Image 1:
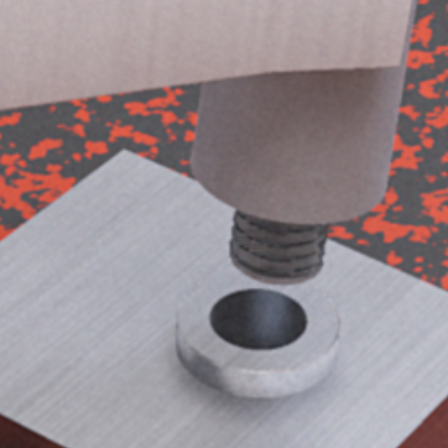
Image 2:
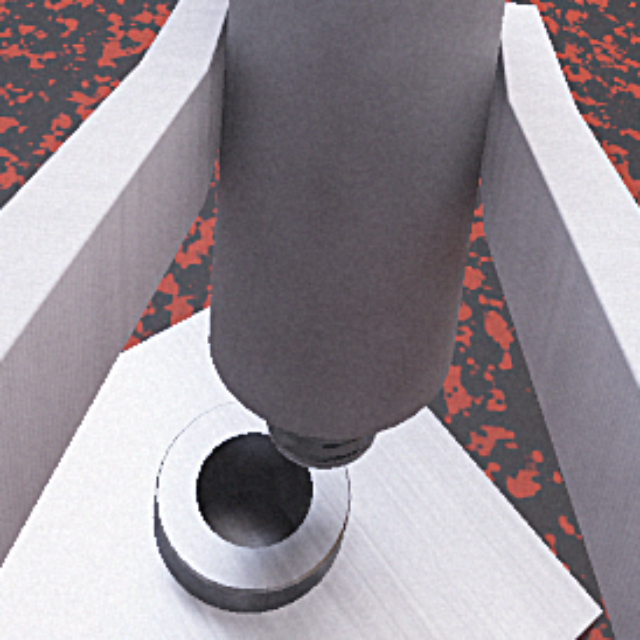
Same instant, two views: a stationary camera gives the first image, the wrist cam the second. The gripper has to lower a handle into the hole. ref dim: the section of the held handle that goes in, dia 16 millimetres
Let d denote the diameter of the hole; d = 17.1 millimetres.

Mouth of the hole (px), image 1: (258, 319)
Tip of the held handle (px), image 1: (275, 261)
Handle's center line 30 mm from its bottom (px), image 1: (300, 99)
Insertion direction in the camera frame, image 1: [-0.04, 0.74, 0.67]
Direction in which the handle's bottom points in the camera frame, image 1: [-0.12, 0.80, 0.59]
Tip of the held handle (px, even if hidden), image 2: (322, 420)
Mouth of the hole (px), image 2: (254, 487)
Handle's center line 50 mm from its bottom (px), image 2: (353, 123)
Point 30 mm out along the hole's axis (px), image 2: (278, 360)
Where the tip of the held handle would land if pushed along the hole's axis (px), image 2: (305, 492)
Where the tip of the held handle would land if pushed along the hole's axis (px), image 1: (269, 345)
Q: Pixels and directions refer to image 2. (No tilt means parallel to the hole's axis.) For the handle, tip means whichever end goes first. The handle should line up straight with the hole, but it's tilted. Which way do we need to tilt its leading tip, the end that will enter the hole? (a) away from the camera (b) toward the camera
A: a
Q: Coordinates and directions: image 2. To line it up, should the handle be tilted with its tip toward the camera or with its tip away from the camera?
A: Tilt it 5° with its tip away from the camera.
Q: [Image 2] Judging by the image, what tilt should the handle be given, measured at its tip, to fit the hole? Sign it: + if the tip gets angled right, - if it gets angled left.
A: -5°
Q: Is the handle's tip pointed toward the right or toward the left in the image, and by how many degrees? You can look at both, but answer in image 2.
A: Toward the right, 5°
